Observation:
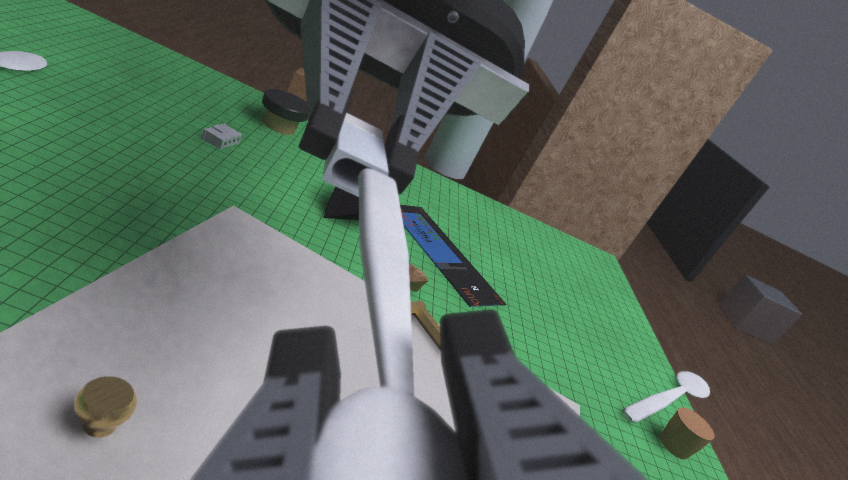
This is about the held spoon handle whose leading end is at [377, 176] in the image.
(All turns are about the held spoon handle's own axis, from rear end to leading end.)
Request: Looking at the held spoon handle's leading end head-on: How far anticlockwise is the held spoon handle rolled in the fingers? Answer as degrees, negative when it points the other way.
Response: 30

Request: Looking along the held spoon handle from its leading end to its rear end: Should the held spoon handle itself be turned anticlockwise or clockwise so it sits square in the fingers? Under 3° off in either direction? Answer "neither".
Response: Clockwise

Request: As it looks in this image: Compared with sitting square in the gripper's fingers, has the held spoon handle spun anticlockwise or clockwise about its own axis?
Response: Clockwise
